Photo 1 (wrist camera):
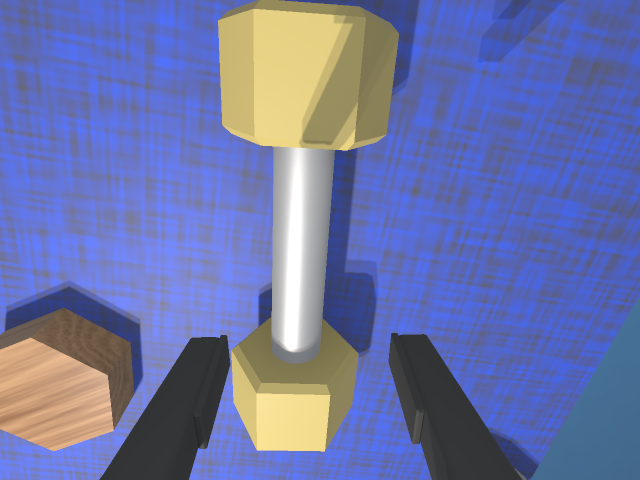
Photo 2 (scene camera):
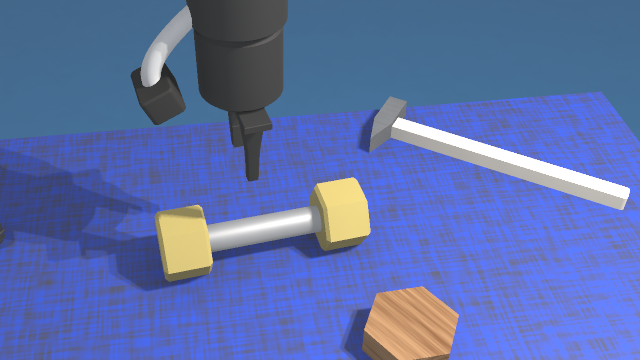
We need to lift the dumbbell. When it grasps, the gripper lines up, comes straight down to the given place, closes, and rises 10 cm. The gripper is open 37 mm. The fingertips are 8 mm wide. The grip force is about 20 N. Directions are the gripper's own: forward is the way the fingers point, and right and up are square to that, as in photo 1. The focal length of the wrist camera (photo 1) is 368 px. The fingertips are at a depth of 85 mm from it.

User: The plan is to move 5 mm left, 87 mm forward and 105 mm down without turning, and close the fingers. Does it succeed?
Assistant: No

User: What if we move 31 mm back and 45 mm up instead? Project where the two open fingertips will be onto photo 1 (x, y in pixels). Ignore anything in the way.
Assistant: (130, 202) and (482, 201)

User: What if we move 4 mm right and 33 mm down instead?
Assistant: (253, 449) and (392, 446)

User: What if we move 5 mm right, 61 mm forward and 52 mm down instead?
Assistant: (278, 352) and (363, 351)

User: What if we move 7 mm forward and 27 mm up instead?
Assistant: (224, 229) and (392, 228)

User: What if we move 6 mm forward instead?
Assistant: (233, 334) and (384, 331)

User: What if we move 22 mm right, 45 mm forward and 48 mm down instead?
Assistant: (317, 371) and (411, 369)

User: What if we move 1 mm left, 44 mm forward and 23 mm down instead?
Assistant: (254, 320) and (356, 318)
